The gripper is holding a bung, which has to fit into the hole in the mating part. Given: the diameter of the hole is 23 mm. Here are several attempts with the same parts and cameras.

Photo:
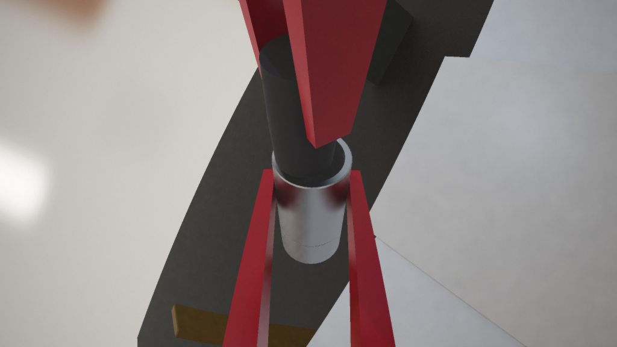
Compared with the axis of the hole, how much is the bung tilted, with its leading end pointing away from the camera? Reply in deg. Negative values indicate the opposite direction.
2
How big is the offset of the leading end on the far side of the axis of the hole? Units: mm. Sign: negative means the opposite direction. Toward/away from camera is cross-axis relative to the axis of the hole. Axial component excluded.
0.0
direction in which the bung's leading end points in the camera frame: [-0.02, 0.60, 0.80]
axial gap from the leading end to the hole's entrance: 0.8 mm

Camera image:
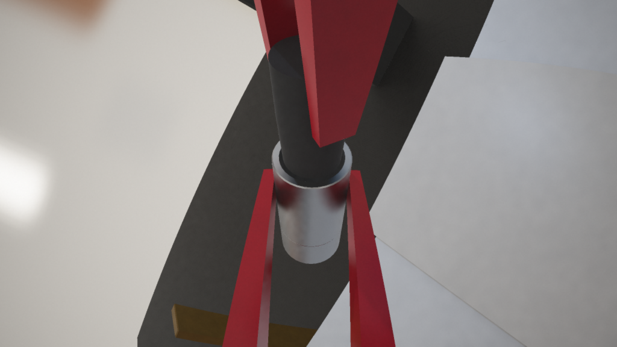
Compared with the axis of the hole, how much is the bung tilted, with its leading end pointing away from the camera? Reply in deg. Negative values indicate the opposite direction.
0
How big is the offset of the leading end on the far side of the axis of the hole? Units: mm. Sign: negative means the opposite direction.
0.0
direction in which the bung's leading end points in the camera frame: [0.00, 0.62, 0.78]
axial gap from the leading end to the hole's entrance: 0.2 mm

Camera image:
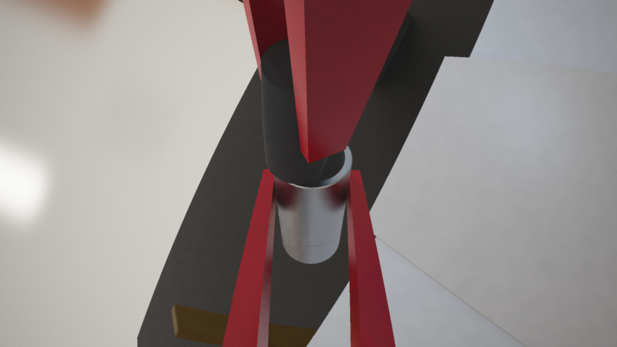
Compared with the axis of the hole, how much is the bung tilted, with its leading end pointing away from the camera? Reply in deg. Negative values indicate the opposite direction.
6
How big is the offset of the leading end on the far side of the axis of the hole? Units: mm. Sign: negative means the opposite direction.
-2.5
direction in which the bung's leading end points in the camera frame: [-0.11, 0.54, 0.83]
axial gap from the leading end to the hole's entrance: 1.6 mm
